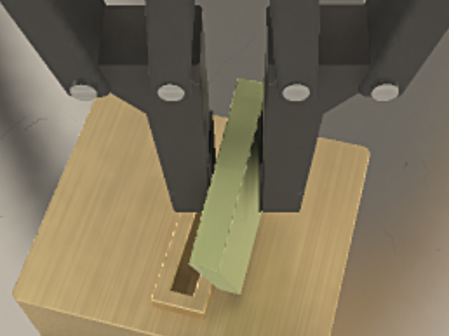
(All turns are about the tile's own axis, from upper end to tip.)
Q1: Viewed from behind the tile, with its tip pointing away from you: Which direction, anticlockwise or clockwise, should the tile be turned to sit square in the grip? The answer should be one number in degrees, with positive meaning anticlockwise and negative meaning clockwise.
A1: 14
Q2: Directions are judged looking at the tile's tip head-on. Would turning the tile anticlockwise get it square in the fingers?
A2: no
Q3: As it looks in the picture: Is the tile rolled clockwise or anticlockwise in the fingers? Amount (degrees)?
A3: clockwise, 14°
